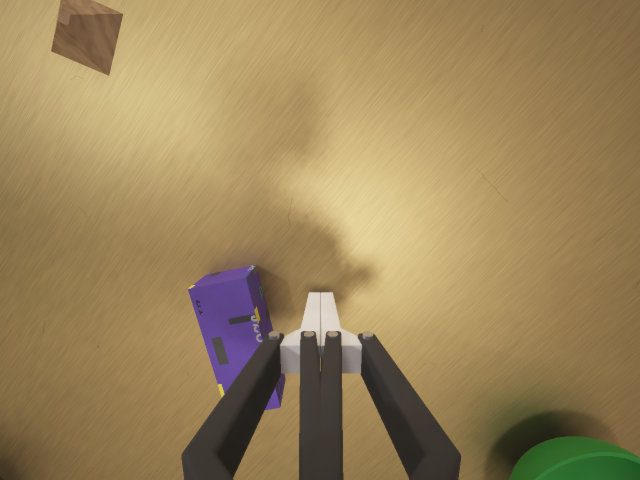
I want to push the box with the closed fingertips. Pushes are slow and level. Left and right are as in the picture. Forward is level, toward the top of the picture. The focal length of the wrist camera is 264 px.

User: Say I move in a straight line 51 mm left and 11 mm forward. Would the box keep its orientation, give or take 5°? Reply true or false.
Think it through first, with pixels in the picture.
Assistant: The push goes from (320, 302) to (238, 286).
In the picture, it goes mostly left.
The center of mass is at (242, 339). Projected to the push's height, it's at (245, 332).
The push's line passes above the center of mass.
Pushing left, above the center of mass, turns it counterclockwise.
Answer: false
